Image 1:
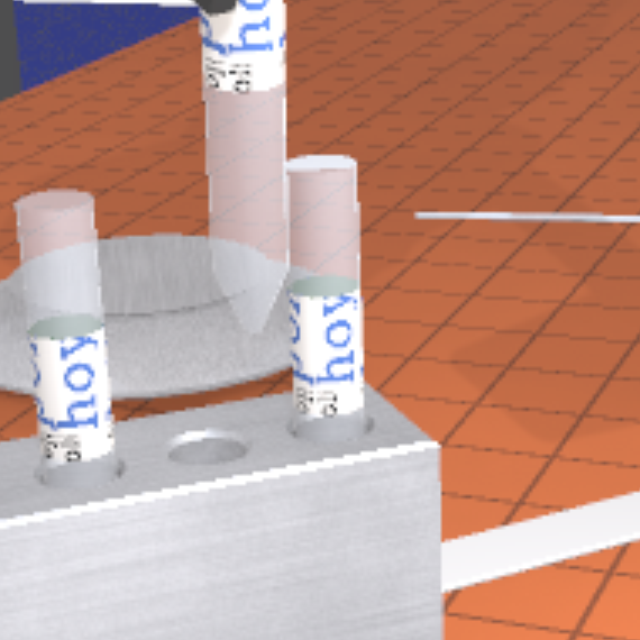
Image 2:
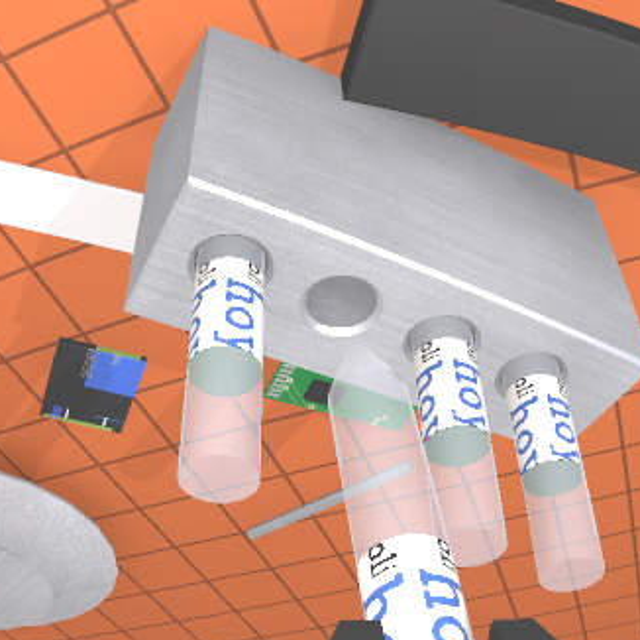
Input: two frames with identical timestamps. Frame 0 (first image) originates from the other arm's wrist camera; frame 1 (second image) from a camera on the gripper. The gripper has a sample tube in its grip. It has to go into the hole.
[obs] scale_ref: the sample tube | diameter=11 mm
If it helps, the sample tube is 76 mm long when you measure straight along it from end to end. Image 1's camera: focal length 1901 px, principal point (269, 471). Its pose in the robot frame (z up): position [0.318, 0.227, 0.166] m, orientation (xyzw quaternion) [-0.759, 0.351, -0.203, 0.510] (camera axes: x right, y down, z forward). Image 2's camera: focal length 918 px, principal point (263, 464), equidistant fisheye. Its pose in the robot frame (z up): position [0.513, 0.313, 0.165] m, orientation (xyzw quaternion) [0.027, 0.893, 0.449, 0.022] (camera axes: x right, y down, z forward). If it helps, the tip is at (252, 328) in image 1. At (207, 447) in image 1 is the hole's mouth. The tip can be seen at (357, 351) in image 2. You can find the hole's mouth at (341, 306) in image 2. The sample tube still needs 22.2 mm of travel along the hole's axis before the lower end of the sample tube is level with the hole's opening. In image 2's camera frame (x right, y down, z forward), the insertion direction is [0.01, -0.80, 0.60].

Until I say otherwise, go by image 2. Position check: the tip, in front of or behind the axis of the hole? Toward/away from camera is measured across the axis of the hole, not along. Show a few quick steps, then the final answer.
Image 2: tip at (357, 351), hole at (341, 306)
Image 1: tip at (252, 328), hole at (207, 447)
Let g be the gap along the axis, d the offset away from image 2's camera, and s the offset to the right in image 2
s ≈ 1.9 mm
In image 2 it looks 6.5 mm out along the axis: 0.69 g + 0.72 d - 0.01 s = 6.5
In image 1 it looks 7.7 mm across the axis (right is positive): -0.74 d - 0.68 s = 7.7
Solving: g = 22.1 mm, d = -12.2 mm
Final answer: in front
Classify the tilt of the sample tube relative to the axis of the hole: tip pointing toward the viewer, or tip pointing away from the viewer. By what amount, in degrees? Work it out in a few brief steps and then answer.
If it were straight, the sample tube would be seen about 46° from end-on
It's seen about 40° from end-on
Its back end leans 46 - 40 = 6° toward the viewer, so its tip points away from the viewer
Final answer: away, 6°
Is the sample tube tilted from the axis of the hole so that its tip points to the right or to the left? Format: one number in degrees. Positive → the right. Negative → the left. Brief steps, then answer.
Tip at (357, 351)
30 mm back along its center line: (393, 510)
If it were straight, that would be at (368, 530)
The difference has a component of 24.9 px to the right
At about 8.25 px/mm, that's 24.9 / 8.25 = 3.0 mm
Its back end leans asin(3.0 / 30) = 6° that way, so its tip points to the left
Final answer: -6
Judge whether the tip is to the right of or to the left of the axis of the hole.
right
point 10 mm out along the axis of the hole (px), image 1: (203, 386)
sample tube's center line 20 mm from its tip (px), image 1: (248, 201)
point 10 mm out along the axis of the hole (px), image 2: (344, 349)
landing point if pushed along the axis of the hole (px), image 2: (349, 250)
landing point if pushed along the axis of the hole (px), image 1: (260, 468)
